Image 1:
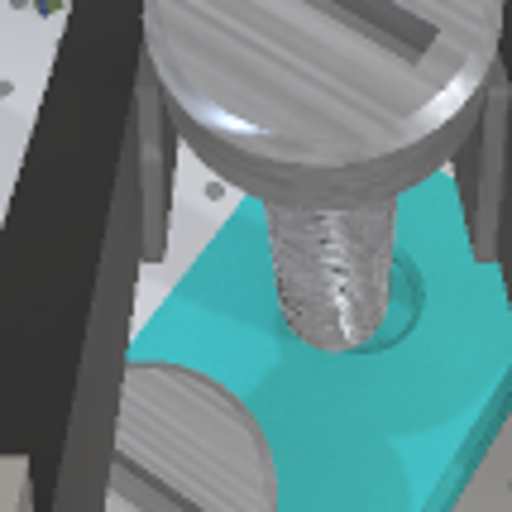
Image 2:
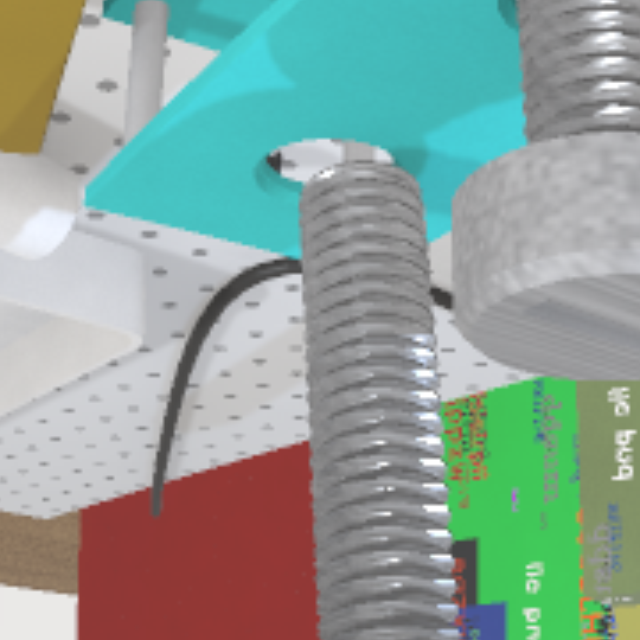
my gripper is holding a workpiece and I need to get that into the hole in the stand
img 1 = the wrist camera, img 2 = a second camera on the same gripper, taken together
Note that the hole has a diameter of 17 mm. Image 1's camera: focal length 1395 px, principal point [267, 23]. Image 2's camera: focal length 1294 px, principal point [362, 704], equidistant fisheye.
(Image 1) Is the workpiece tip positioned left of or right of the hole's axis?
left
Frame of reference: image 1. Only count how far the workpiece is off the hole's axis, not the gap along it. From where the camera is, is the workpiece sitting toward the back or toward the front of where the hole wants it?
front
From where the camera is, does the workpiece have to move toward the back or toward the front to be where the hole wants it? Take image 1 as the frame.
back
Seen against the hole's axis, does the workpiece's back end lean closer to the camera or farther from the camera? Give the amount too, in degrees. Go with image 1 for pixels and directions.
closer, 9.4°
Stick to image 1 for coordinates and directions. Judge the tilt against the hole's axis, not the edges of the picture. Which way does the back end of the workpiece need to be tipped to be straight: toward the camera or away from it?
The back end needs to be tipped away from the camera.
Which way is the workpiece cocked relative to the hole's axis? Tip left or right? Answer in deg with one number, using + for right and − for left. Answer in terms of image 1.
1.8
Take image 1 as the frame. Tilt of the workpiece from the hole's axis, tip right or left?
right
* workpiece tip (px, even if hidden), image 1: [333, 298]
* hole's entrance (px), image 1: [359, 291]
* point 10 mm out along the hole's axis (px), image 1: [363, 261]
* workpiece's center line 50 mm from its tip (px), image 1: [329, 180]
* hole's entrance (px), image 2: [329, 175]
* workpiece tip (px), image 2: [360, 194]
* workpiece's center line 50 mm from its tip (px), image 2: [384, 560]
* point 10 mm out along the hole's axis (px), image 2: [328, 243]
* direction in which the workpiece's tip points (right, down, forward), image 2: [-0.05, -0.97, 0.24]
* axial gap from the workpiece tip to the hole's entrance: 5 mm
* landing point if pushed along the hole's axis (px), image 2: [360, 163]
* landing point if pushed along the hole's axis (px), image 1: [332, 311]
